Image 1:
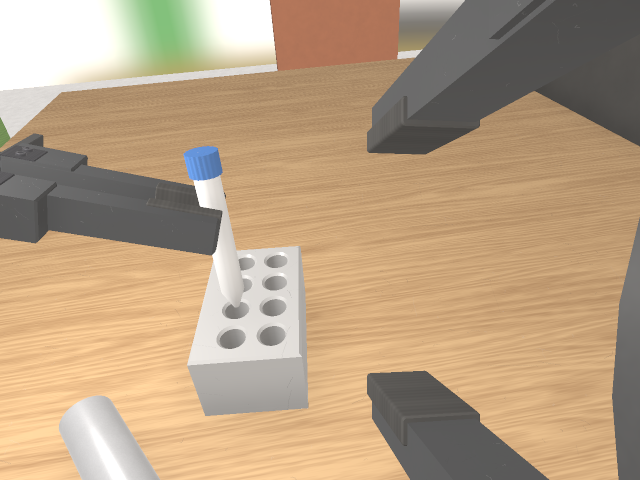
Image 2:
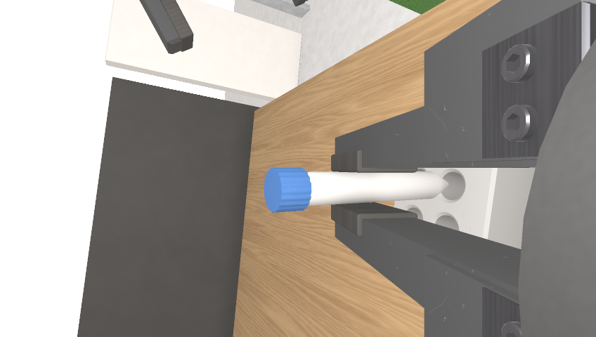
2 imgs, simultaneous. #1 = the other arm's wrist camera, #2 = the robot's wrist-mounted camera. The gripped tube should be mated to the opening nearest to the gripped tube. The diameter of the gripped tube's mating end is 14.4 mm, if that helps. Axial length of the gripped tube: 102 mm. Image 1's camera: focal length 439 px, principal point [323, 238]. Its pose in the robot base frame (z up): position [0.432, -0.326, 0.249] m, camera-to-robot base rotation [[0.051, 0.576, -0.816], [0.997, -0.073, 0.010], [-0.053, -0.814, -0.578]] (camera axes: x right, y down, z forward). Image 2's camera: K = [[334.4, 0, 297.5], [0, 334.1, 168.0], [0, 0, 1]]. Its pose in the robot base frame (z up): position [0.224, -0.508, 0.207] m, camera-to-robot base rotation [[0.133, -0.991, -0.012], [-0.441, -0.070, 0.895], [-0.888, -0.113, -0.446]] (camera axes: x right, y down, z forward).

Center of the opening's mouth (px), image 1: [236, 308]
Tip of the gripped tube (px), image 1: [236, 305]
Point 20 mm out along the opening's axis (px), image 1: [231, 285]
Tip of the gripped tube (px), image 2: [445, 184]
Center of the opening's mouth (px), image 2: [449, 185]
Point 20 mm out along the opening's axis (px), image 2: [423, 182]
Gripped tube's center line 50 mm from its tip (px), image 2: [374, 186]
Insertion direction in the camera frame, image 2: [0.89, 0.11, 0.45]
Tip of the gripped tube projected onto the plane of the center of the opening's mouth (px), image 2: [449, 184]
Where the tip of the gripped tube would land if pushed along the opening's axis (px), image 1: [237, 308]

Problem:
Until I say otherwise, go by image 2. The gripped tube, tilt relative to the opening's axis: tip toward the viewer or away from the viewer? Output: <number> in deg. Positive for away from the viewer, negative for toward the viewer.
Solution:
+1.8

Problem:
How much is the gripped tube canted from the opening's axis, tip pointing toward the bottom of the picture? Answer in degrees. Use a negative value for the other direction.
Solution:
-6.4

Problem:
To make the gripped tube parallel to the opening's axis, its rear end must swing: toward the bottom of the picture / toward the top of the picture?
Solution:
Up

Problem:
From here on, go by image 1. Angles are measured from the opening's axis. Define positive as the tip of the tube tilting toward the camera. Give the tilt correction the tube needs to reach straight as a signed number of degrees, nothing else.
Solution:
-6.6
